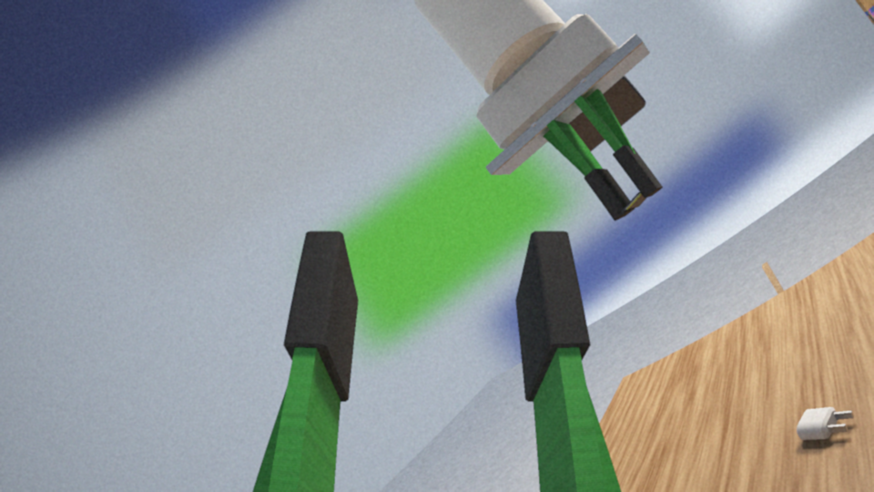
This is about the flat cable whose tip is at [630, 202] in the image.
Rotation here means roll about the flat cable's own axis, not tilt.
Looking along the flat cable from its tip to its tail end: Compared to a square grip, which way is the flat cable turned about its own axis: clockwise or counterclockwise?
counterclockwise
